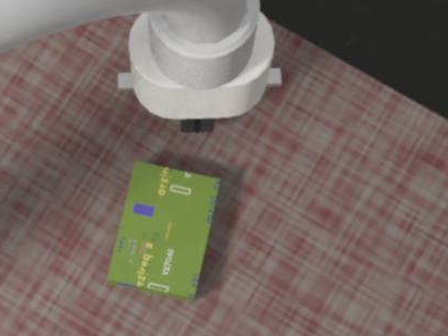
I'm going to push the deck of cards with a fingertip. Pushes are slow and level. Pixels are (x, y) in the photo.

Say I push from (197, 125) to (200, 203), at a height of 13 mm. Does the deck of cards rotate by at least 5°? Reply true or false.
true

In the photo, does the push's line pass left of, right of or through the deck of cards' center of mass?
Right of it
